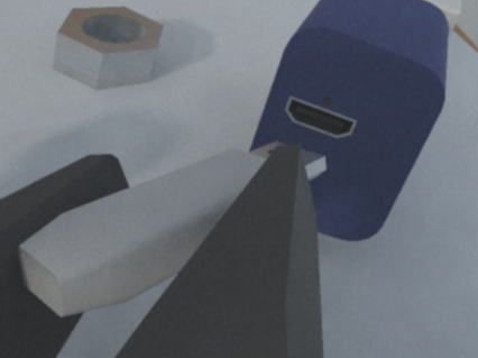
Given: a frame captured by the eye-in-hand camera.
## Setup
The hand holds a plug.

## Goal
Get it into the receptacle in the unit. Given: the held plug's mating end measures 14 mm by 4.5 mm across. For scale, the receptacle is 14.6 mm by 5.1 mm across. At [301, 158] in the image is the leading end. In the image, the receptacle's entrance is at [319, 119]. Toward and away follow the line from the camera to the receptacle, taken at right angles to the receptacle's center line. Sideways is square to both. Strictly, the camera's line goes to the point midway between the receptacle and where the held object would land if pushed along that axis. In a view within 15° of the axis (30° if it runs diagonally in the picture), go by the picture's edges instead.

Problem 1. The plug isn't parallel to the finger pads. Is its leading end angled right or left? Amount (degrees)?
30 deg right

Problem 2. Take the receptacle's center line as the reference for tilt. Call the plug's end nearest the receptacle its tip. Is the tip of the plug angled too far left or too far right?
Too far right

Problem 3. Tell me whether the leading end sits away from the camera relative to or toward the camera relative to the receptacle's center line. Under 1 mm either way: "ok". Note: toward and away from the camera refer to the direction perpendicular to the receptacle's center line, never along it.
ok

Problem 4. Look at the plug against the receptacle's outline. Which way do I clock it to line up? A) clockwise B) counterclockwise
A

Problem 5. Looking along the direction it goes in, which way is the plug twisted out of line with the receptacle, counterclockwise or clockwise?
It's twisted 28° counterclockwise out of line.

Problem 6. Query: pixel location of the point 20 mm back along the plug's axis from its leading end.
[207, 202]

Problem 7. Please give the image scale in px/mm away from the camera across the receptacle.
3.7

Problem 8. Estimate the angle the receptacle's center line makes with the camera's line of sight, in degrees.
37

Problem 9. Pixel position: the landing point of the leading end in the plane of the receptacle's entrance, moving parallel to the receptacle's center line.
[319, 118]

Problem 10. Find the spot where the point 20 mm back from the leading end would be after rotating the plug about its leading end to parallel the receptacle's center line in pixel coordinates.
[265, 237]
